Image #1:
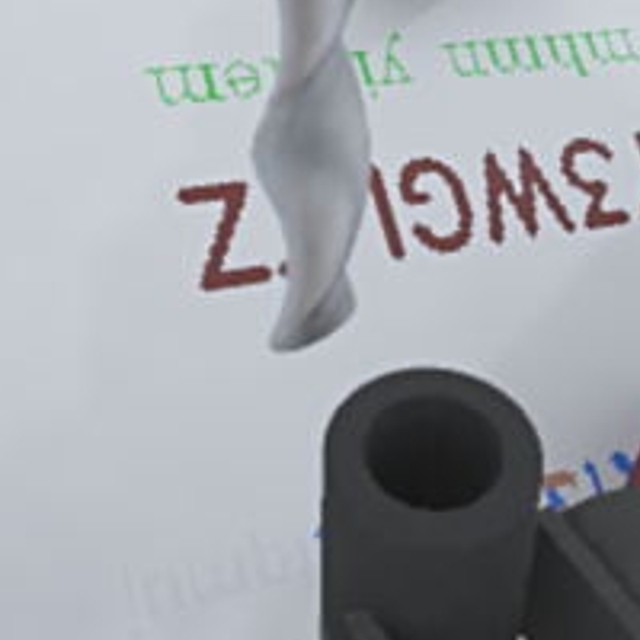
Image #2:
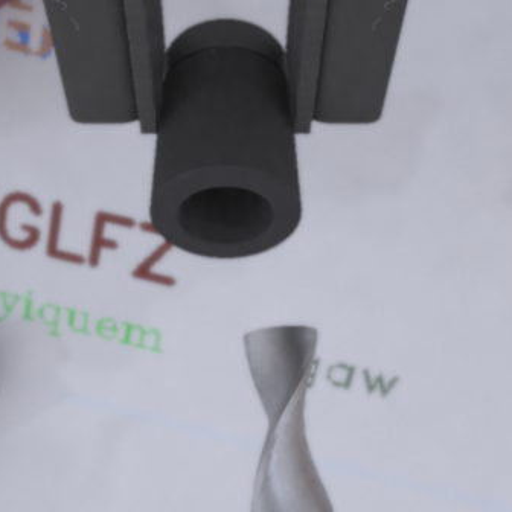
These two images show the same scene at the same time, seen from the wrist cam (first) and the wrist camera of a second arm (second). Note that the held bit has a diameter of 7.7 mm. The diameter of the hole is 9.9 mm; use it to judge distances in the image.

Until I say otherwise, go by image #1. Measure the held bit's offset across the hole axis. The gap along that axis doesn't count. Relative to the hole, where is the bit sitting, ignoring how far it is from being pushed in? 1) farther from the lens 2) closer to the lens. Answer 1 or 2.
1
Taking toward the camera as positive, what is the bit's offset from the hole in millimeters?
-3.0 mm
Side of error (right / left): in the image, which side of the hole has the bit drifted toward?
Left
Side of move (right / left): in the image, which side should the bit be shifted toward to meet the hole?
Right
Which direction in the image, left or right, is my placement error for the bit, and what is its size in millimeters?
Left, 8.8 mm
